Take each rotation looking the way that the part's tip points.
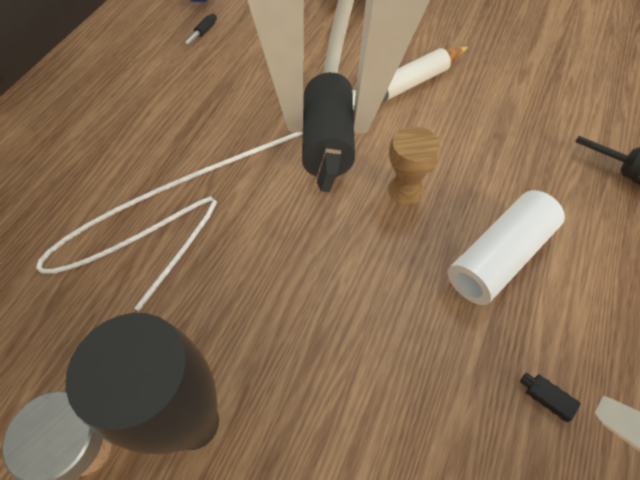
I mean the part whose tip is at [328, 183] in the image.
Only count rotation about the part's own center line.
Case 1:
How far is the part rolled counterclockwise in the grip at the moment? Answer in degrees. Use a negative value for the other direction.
9.7
